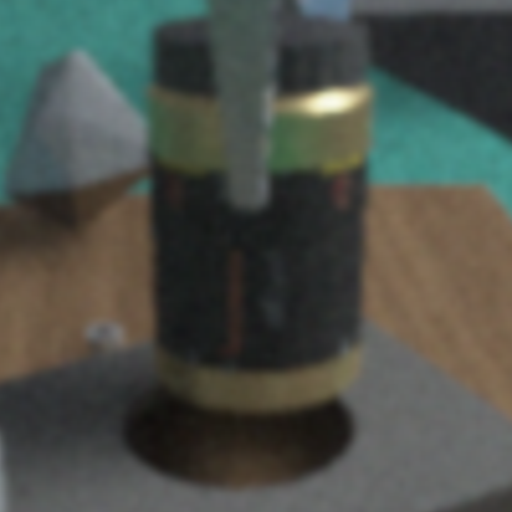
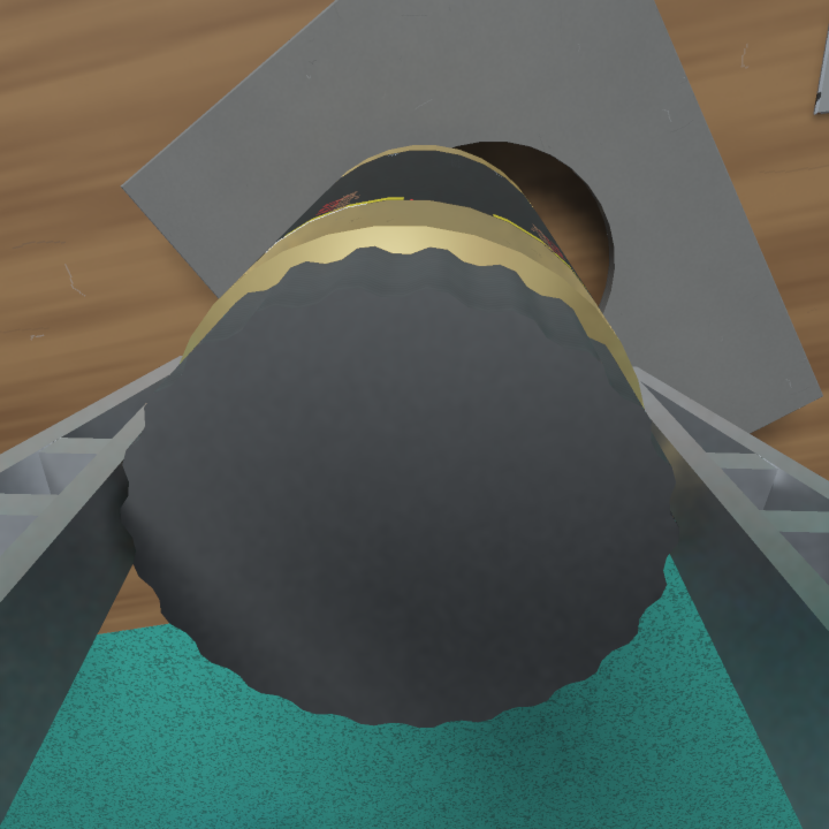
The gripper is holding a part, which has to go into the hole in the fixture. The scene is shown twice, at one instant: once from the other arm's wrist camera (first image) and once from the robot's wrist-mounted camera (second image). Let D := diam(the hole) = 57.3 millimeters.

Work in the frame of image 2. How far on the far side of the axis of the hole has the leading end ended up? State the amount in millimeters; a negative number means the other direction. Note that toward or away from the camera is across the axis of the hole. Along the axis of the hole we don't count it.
-6.7

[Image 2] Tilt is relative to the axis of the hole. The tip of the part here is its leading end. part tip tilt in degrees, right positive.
3

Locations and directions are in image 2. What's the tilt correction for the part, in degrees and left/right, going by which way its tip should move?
3° left

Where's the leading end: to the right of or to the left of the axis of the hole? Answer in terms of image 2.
left
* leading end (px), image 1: [257, 369]
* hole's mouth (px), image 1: [238, 423]
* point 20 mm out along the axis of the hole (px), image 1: [238, 350]
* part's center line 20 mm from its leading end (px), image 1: [257, 295]
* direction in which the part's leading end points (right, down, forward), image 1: [-0.03, 0.83, 0.55]
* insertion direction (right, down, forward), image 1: [-0.03, 0.80, 0.59]
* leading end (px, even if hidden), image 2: [423, 275]
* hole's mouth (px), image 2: [484, 280]
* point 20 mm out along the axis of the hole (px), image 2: [496, 310]
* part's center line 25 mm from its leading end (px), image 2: [419, 316]
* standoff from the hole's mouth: 7.6 mm
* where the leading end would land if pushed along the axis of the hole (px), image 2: [423, 265]
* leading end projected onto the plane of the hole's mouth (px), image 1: [257, 395]

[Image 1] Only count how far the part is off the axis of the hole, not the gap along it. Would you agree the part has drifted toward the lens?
No

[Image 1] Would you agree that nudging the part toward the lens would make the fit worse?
No
